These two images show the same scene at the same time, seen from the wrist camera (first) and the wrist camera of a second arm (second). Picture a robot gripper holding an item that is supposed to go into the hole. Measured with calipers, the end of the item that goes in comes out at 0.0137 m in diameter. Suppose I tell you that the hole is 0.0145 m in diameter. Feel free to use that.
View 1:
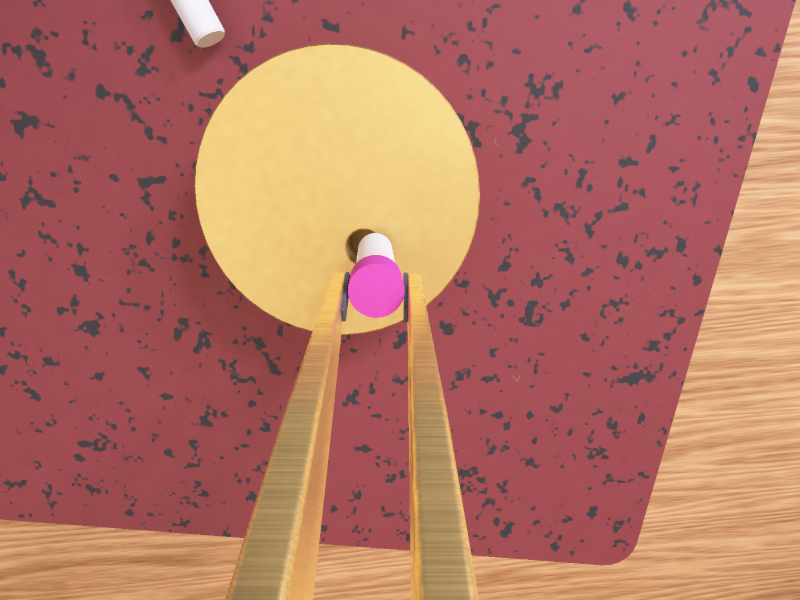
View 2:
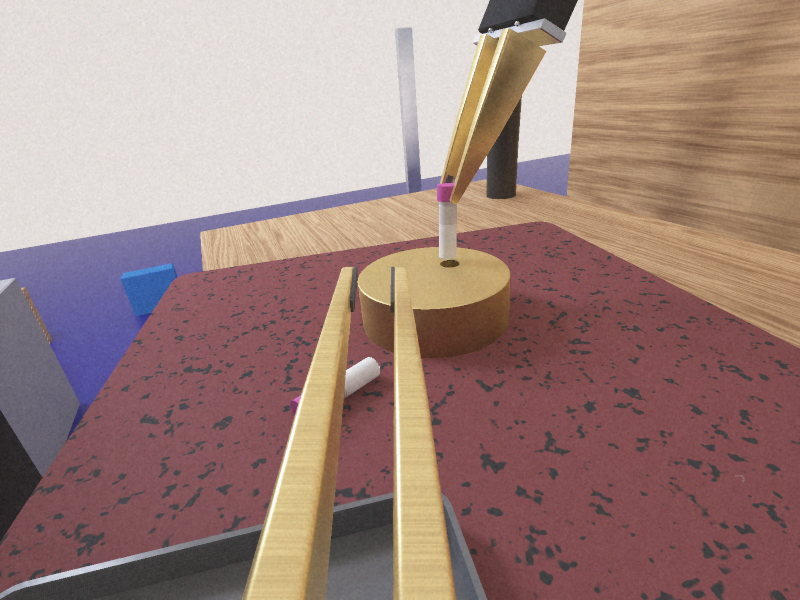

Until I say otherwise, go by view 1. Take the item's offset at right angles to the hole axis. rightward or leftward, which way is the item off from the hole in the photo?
rightward
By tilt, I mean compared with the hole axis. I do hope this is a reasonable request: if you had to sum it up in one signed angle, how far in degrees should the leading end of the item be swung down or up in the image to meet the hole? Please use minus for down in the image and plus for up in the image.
-3°
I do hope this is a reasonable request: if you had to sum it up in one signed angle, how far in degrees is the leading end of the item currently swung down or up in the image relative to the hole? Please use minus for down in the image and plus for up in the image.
+3°
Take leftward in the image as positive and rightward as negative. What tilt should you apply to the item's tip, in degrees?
-2°
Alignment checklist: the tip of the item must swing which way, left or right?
right
